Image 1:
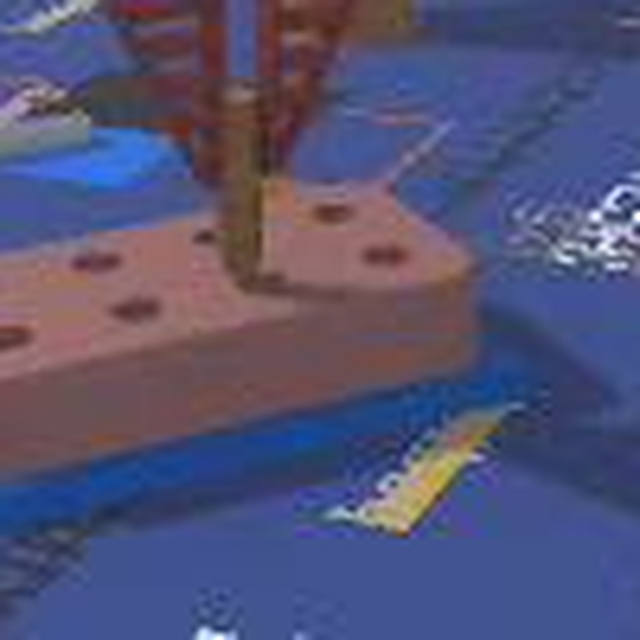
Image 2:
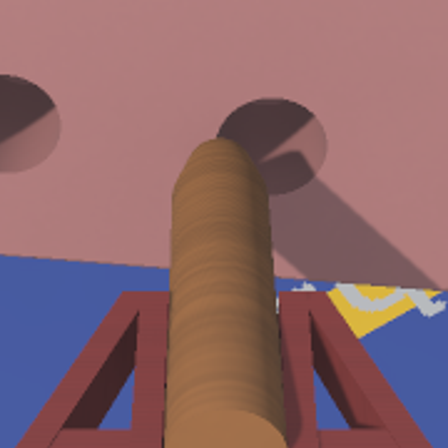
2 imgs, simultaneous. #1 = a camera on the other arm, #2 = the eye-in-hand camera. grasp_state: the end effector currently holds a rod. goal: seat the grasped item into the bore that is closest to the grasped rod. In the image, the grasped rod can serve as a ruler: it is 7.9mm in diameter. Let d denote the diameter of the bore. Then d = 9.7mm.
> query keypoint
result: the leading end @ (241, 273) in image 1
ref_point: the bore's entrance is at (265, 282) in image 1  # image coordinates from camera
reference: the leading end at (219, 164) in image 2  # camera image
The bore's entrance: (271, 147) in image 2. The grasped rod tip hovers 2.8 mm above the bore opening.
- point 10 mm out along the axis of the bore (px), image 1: (261, 228)
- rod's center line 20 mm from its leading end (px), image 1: (236, 164)
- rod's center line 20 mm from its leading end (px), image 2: (223, 324)
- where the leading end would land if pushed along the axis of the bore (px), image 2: (219, 147)
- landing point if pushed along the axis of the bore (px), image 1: (242, 288)
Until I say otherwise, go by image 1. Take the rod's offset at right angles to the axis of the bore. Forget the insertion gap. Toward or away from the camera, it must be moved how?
Away from the camera
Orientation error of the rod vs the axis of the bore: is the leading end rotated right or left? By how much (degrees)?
2° left
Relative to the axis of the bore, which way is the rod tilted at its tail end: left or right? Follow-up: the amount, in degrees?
2° right
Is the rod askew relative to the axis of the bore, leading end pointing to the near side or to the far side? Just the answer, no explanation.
far side
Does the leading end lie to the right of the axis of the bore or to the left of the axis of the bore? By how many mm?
4 mm left
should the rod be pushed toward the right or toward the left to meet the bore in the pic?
toward the right
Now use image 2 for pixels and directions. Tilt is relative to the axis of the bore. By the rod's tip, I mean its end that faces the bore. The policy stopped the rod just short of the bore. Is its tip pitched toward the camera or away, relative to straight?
Its tip is pitched toward the camera.
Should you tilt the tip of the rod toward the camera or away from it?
away
